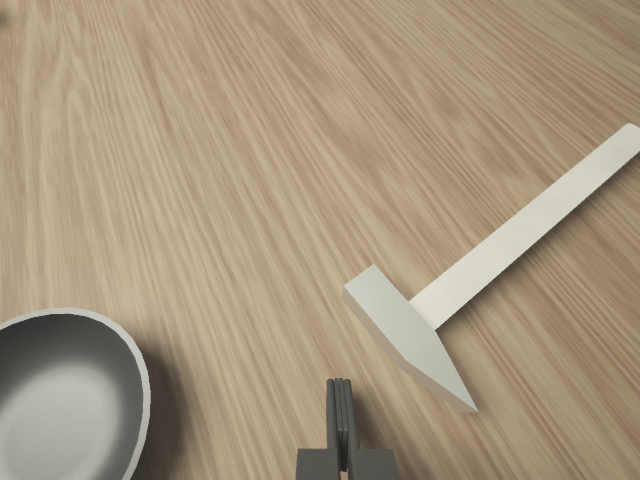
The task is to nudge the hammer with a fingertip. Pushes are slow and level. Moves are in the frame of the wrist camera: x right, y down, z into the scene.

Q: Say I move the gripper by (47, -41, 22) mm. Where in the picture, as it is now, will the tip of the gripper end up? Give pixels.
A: (422, 302)

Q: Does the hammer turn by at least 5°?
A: No.
